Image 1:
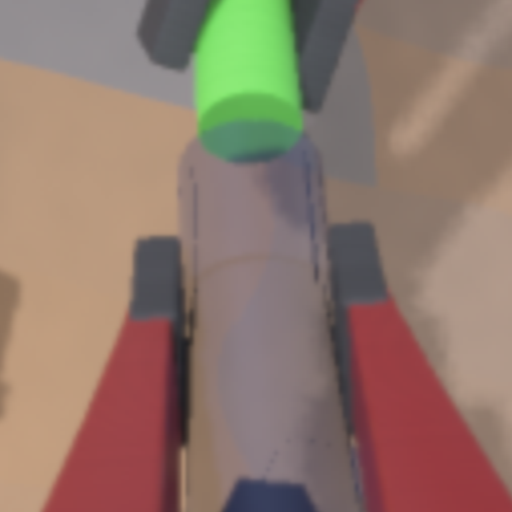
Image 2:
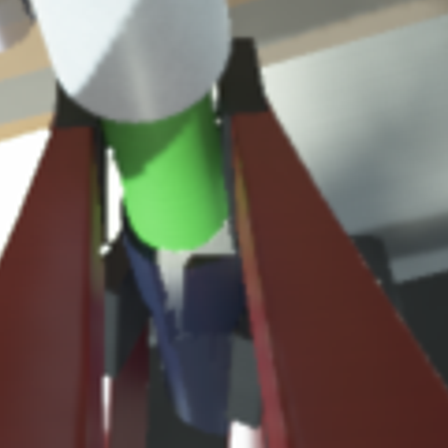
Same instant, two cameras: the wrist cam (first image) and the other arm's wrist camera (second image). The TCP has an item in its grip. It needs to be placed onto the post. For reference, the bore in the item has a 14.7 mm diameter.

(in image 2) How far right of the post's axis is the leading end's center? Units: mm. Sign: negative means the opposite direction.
0.6
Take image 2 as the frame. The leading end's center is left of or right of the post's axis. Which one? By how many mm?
0.6 mm right
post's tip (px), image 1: (250, 128)
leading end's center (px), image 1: (249, 167)
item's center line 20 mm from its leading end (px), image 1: (258, 294)
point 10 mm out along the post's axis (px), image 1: (254, 188)
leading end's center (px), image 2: (184, 205)
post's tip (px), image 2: (179, 201)
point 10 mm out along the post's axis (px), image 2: (186, 232)
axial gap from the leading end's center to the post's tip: 5.0 mm
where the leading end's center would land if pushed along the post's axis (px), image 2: (181, 189)
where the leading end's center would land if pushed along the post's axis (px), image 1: (247, 138)
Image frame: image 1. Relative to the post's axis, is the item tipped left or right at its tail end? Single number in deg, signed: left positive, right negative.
0
